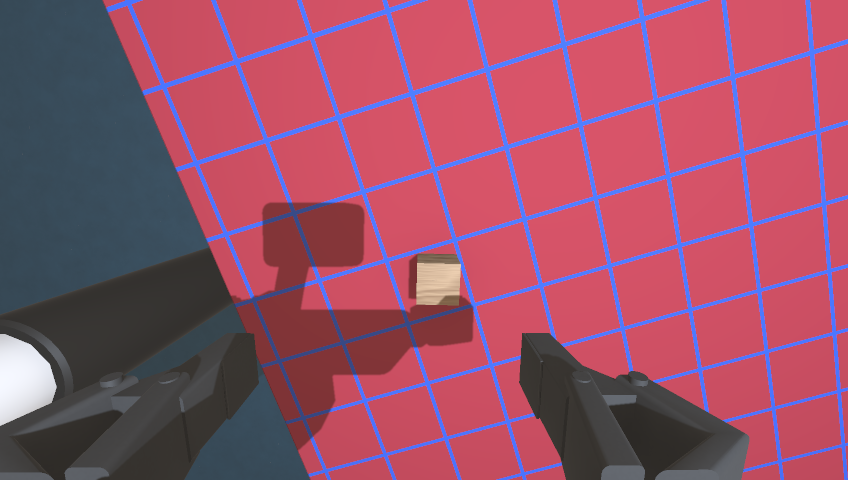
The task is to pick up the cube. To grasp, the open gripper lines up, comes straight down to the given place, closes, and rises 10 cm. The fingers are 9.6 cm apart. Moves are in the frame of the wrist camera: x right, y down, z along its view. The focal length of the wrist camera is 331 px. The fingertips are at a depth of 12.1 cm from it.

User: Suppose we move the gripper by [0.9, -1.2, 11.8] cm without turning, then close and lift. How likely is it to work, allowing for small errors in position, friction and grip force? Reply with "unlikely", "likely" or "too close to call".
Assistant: likely

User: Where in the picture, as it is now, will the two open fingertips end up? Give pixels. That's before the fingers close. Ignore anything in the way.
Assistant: [352, 283] and [485, 283]

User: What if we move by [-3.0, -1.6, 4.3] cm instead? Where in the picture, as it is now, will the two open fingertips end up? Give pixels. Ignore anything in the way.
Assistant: [241, 295] and [435, 295]

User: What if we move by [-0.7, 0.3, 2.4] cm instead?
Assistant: [269, 344] and [489, 344]

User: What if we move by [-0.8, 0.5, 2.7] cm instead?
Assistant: [270, 348] and [485, 347]

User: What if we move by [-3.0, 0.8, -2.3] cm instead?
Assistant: [116, 413] and [442, 412]
